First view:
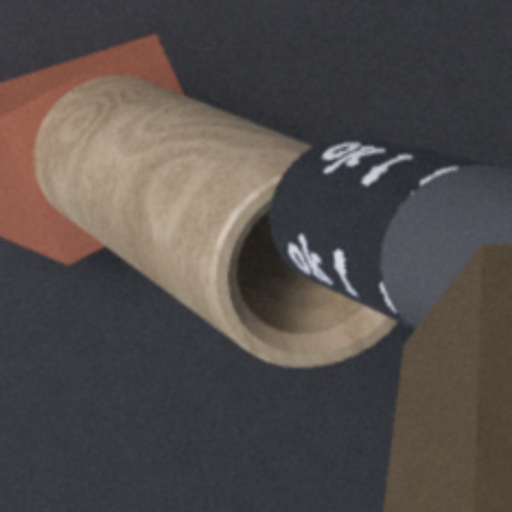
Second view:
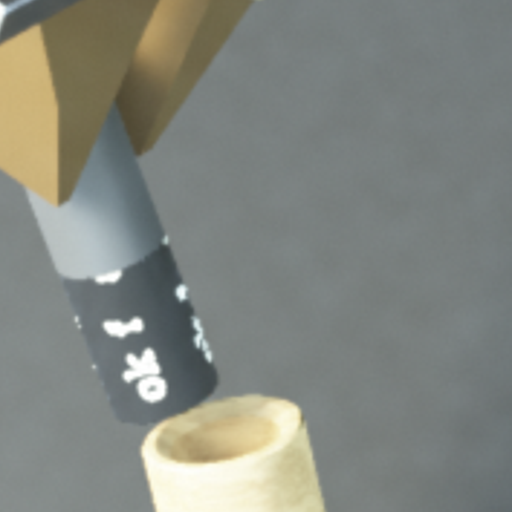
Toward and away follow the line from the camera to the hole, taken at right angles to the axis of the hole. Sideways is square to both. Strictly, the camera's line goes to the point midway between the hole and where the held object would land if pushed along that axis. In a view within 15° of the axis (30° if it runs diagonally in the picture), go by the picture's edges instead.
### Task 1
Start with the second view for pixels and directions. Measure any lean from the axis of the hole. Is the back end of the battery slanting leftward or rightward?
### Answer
It slants leftward.
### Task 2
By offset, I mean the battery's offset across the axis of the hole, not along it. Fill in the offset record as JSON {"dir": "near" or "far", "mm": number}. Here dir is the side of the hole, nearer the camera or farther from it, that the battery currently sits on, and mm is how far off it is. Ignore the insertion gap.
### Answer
{"dir": "far", "mm": 3.7}
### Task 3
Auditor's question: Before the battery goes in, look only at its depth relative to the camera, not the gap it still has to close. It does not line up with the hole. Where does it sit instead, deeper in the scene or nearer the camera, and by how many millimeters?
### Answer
Deeper in the scene, 3.7 mm
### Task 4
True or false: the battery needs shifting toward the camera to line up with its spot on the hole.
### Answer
True
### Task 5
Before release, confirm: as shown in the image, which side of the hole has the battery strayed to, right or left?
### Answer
Left
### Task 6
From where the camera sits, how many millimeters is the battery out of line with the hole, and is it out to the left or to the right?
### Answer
5.9 mm, to the left
